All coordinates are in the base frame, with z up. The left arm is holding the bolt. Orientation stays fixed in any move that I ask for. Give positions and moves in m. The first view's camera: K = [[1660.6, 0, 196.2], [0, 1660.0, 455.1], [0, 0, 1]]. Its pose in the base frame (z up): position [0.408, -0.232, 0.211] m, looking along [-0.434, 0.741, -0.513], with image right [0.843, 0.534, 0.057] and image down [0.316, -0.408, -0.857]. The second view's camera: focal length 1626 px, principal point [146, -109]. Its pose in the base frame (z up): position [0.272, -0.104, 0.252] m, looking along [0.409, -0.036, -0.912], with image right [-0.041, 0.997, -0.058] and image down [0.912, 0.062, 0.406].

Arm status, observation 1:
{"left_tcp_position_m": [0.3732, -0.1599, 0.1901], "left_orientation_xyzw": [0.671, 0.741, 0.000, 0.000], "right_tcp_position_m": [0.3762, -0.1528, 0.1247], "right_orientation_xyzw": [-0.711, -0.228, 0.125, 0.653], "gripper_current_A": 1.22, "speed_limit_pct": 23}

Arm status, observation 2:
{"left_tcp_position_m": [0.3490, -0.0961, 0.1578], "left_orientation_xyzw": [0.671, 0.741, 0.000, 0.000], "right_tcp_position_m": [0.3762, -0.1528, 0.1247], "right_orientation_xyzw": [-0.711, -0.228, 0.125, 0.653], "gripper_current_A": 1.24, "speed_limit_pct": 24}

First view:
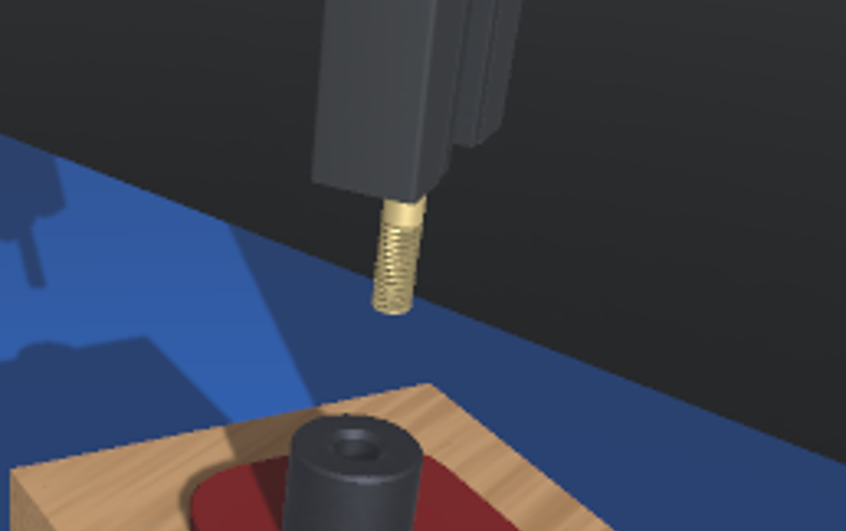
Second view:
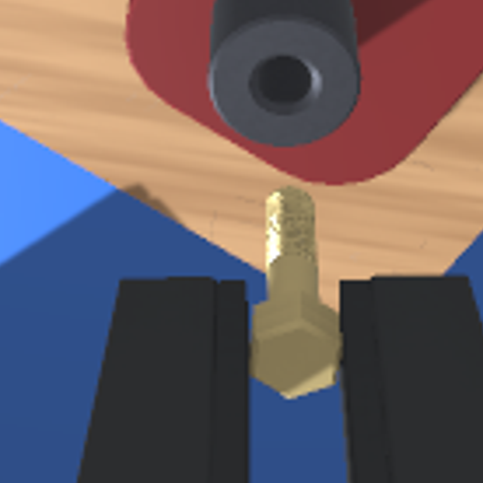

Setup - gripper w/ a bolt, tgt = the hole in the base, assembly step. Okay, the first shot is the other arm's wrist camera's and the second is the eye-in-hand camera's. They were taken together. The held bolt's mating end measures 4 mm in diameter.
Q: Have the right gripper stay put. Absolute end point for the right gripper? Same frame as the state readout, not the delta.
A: [0.3762, -0.1528, 0.1247]
